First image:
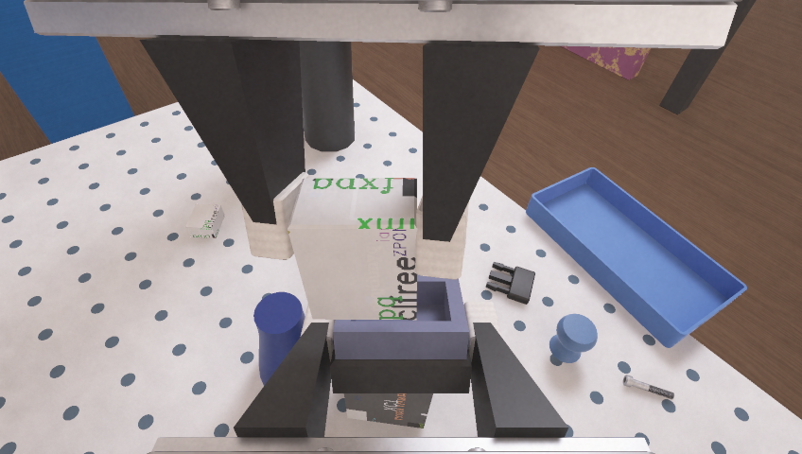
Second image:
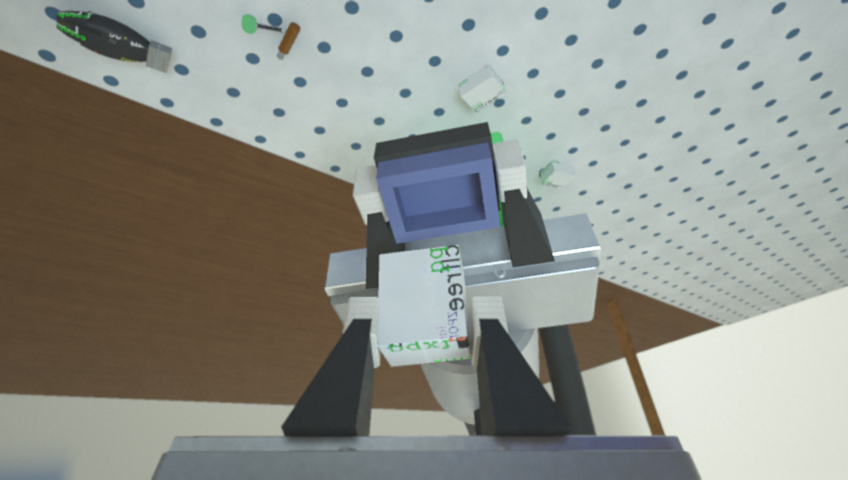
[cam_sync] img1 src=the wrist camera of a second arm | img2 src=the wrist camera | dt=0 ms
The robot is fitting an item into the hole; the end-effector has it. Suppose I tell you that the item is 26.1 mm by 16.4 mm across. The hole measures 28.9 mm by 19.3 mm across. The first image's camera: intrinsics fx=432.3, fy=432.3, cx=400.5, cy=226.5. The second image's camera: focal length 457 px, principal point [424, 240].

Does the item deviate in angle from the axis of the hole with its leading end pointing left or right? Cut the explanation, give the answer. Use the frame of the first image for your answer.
right
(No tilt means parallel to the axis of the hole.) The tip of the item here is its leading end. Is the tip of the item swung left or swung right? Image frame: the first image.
It's swung right.
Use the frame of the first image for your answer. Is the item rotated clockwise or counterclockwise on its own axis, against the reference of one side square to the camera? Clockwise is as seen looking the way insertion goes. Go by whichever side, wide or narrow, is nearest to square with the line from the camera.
clockwise
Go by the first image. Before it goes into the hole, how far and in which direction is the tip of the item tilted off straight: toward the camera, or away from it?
15° away from the camera
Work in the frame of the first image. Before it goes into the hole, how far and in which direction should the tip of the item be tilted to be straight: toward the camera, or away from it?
15° toward the camera
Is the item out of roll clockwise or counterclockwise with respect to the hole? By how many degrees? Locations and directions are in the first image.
clockwise, 1 degree
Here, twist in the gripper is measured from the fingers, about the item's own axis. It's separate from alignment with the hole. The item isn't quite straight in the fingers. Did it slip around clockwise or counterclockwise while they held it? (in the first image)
It slipped around counterclockwise, 10 degrees.
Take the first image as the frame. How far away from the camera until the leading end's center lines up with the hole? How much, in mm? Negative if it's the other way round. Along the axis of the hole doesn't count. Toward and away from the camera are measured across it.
13.3
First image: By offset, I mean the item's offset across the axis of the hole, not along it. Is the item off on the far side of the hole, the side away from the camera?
No
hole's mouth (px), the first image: [401, 299]
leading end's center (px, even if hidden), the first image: [367, 294]
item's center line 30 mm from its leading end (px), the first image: [356, 209]
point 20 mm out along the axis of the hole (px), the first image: [401, 243]
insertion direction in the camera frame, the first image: [0.00, 0.88, 0.48]
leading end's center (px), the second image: [422, 261]
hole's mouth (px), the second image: [440, 203]
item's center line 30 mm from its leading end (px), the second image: [426, 344]
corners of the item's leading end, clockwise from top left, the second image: [382, 254], [456, 244], [461, 268], [392, 277]
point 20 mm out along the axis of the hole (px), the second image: [442, 240]
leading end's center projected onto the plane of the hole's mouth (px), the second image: [423, 238]
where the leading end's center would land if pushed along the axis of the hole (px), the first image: [368, 330]
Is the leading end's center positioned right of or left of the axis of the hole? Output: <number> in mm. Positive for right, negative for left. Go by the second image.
-6.4
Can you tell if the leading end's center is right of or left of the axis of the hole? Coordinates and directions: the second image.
left
